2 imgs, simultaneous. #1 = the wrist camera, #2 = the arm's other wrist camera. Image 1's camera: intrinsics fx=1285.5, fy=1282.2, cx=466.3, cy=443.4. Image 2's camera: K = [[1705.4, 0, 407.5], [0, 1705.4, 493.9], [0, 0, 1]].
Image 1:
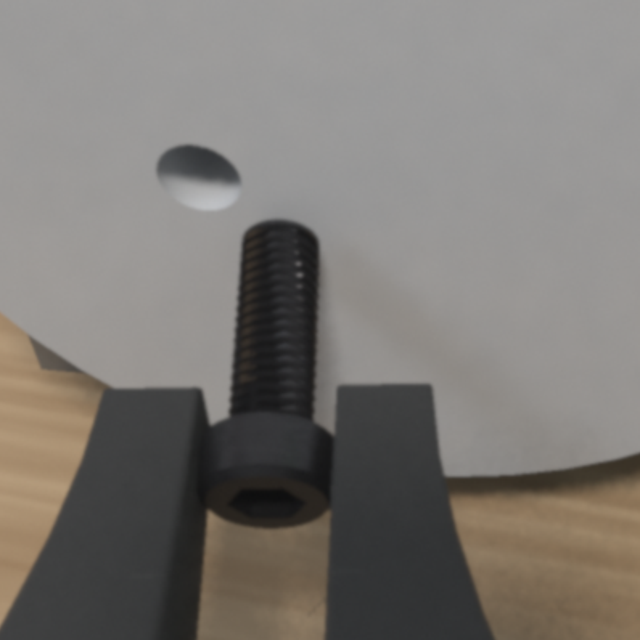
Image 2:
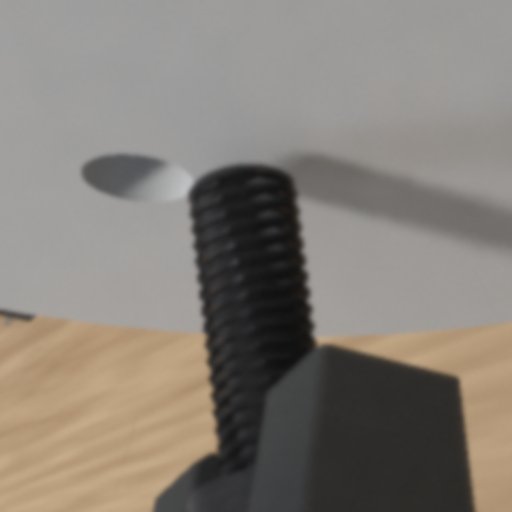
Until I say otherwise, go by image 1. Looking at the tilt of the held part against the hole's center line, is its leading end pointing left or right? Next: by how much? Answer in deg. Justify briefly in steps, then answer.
Leading end at (281, 241)
20 mm back along its center line: (268, 481)
If it were straight, that would be at (225, 456)
The difference has a component of 49.6 px right
At about 15.3 px/mm, that's 49.6 / 15.3 = 3.2 mm
Its back end leans asin(3.2 / 20) = 9° that way, so its leading end points left
=> left, 9°
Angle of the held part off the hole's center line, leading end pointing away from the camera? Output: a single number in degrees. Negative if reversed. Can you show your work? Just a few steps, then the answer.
If it were straight, the held part would be seen about 46° from end-on
It's seen about 53° from end-on
Its back end leans 53 - 46 = 7° away from the camera, so its leading end points toward the camera
=> -7
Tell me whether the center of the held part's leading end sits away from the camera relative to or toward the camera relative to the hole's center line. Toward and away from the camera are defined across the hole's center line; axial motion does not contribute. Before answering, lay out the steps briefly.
Image 1: leading end at (281, 241), hole at (199, 178)
Image 2: leading end at (241, 187), hole at (137, 178)
Let g be the gap along the axis, d the offset away from image 1's camera, and s the offset to the right in image 1
s ≈ 7.0 mm
In image 1 it looks 2.3 mm out along the axis: 0.7 g + 0.71 d - 0.04 s = 2.3
In image 2 it looks 5.6 mm across the axis (right is positive): 0.81 d + 0.58 s = 5.6
Solving: g = 1.8 mm, d = 1.9 mm
=> away
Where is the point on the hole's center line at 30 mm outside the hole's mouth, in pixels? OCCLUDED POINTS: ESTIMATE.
(87, 519)
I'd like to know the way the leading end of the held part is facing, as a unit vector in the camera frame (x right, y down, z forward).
[-0.02, -0.88, 0.47]
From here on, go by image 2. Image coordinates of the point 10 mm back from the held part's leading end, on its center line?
(263, 360)
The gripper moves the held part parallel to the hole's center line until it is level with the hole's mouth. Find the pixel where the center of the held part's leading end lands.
(244, 156)
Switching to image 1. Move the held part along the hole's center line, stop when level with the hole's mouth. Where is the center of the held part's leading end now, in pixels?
(285, 224)
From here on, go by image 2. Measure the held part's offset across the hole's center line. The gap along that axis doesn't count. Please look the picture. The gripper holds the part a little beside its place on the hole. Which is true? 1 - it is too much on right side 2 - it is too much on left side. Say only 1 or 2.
1
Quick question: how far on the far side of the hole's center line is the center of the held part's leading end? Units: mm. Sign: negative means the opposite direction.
-4.4
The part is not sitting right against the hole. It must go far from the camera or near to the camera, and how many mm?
Far from the camera, by 4.4 mm.
